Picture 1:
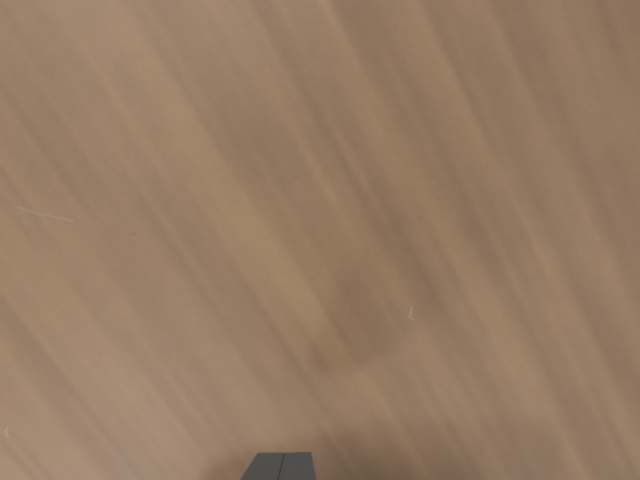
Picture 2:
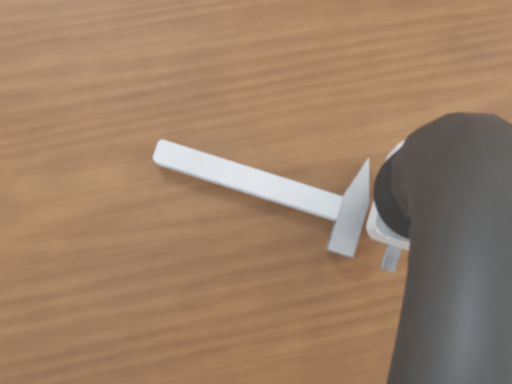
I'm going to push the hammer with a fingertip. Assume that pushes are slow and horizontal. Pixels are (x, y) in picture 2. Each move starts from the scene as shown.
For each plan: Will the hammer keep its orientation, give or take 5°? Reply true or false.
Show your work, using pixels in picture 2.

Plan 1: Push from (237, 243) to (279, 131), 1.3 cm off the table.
Center of mass: (338, 211)
Looking along the push, its line passes 7.1 cm left of the center of mass.
Pushing on the left turns it clockwise.
Answer: false

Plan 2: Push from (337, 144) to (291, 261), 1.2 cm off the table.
Center of mass: (338, 211)
Looking along the push, its line passes 2.1 cm right of the center of mass.
Pushing on the right turns it counterclockwise.
Answer: false

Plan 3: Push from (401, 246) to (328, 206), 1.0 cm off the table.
Center of mass: (338, 211)
The line of the push goes through the center of mass.
That leaves almost no lever to turn it.
Answer: true

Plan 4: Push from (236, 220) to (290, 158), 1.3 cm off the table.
Center of mass: (338, 211)
Looking along the push, its line passes 6.1 cm left of the center of mass.
Pushing on the left turns it clockwise.
Answer: false

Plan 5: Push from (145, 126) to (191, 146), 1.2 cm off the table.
Center of mass: (338, 211)
The line of the push goes through the center of mass.
That leaves almost no lever to turn it.
Answer: true
